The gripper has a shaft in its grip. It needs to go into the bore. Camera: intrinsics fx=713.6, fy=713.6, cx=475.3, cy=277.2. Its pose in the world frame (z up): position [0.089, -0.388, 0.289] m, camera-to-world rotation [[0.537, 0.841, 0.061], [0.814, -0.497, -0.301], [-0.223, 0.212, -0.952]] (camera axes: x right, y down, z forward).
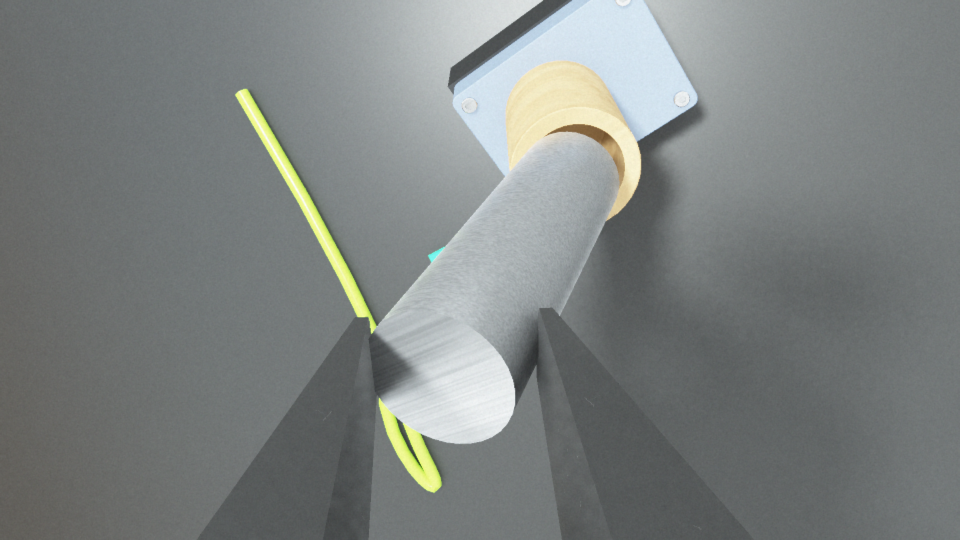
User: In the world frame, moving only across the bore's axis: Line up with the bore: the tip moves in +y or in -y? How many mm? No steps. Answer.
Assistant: +y, 2 mm
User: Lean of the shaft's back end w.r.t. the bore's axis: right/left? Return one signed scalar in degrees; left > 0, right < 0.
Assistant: 18.9
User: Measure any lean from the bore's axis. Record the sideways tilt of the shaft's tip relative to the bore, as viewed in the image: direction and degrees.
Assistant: Right, 18.9°
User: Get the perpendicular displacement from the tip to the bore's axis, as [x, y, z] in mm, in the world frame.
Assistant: [2.6, 1.9, -1.0]
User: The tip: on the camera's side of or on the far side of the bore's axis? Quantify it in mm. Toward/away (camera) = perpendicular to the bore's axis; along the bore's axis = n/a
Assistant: Camera's side, 2 mm
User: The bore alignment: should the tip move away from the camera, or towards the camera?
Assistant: Away
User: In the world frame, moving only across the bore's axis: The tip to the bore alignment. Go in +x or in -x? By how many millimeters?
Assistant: +x, 3 mm
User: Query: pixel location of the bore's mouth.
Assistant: [575, 171]
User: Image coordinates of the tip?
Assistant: [568, 180]
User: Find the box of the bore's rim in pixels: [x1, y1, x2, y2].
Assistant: [526, 123, 624, 216]
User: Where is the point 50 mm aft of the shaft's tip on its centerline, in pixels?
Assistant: [517, 258]
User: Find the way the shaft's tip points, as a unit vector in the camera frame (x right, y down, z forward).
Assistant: [0.35, -0.48, 0.80]
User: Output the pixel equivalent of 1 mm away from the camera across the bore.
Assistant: 3.0
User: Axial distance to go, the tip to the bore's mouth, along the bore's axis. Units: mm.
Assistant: 10 mm
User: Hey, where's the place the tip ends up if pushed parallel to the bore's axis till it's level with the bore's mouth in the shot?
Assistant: [565, 168]
